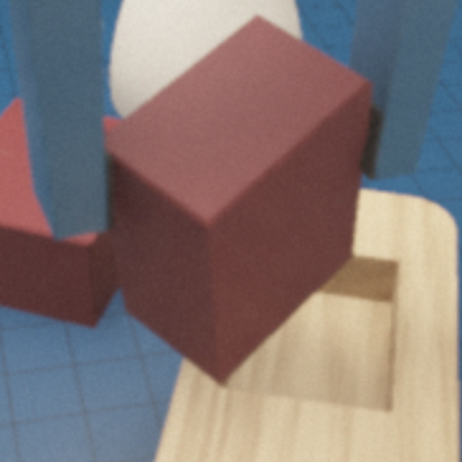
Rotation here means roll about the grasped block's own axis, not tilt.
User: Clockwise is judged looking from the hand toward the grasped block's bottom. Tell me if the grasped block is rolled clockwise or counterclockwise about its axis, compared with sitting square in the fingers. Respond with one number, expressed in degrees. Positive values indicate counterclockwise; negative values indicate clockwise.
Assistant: +27.2
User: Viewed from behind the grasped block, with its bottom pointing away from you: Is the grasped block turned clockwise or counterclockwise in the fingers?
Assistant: Counterclockwise
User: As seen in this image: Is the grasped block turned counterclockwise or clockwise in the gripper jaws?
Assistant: Counterclockwise
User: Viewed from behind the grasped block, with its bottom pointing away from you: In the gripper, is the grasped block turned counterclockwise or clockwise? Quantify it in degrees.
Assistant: Counterclockwise, 27.2 deg
